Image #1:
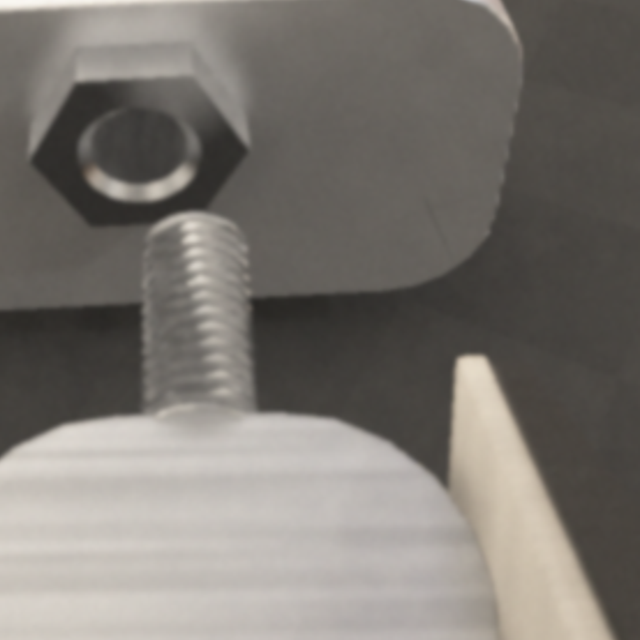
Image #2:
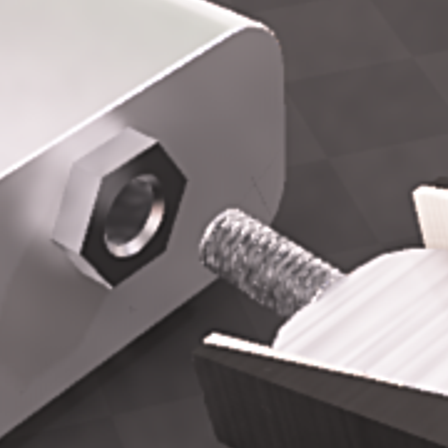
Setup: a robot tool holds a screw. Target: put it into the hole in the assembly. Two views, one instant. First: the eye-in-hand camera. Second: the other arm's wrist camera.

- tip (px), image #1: [194, 245]
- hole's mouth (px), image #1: [139, 155]
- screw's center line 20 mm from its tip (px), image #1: [199, 432]
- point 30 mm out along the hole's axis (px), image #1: [144, 390]
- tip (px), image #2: [221, 237]
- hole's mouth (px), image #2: [134, 215]
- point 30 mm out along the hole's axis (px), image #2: [293, 296]
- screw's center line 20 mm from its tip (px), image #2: [326, 303]
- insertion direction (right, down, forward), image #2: [-0.75, -0.40, 0.52]
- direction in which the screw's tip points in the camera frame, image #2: [-0.73, -0.48, 0.49]
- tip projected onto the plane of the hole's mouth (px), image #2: [158, 206]
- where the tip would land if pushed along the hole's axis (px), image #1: [188, 161]
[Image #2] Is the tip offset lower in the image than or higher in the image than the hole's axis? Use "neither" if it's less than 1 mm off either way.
higher
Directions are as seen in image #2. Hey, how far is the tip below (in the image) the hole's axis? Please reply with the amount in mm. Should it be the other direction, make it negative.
-2.8
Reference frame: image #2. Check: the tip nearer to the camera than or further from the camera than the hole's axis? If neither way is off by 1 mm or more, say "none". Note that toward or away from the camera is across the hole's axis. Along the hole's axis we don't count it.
further
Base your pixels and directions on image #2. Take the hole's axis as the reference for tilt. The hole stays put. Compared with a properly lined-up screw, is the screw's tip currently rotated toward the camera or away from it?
The tip is rotated 2° toward the camera.
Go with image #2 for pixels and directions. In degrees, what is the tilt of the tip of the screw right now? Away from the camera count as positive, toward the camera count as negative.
-2°
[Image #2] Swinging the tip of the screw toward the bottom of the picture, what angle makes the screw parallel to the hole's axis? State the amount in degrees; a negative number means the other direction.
5
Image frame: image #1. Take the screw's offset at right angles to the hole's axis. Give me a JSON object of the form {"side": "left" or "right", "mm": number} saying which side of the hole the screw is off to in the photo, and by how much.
{"side": "right", "mm": 5.1}
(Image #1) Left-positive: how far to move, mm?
5.1 mm
